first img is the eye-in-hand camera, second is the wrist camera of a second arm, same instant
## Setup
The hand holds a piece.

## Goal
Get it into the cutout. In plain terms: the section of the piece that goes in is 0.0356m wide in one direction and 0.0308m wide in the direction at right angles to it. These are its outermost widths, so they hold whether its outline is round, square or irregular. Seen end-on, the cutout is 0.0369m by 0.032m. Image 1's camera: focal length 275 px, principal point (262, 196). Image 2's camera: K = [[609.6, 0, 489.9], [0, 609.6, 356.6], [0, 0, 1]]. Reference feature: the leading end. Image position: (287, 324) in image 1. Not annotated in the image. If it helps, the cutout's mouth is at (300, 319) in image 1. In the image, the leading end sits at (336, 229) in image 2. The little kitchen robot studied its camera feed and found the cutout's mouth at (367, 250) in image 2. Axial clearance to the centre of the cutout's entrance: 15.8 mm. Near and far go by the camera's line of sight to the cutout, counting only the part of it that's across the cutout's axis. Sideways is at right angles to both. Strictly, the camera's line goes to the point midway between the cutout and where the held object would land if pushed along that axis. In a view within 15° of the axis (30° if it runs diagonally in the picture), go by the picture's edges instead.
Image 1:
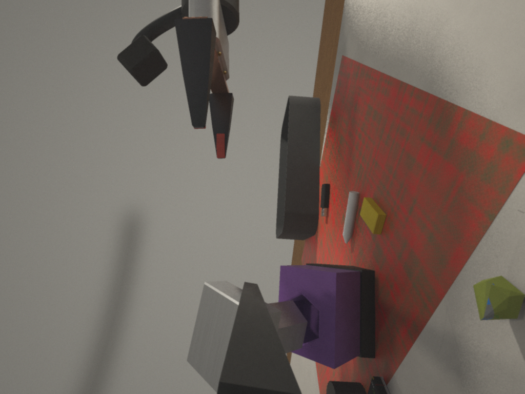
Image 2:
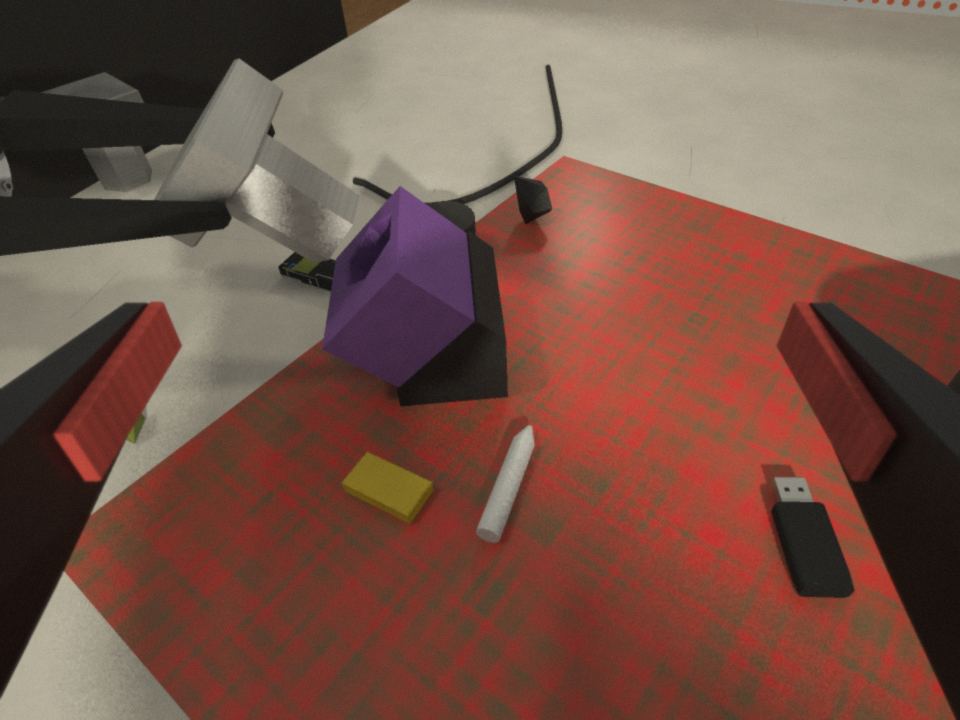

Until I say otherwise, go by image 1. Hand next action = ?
Roll the piece 11 degrees counterclockwise, as seen from its rear end. Shift the piece 1 mm up in the image. Then slide it straight in.
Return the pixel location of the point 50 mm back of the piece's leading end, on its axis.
(235, 336)
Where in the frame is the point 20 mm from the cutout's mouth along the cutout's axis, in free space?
(283, 323)
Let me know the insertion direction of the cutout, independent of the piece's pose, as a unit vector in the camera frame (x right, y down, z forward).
[0.68, 0.17, 0.71]
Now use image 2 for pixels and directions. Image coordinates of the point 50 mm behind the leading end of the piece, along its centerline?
(223, 160)
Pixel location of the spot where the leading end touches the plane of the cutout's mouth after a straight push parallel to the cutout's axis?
(367, 249)
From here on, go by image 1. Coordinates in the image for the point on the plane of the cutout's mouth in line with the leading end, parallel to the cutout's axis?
(300, 321)
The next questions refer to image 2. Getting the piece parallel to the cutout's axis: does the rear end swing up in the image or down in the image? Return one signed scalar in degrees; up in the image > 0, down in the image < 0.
1
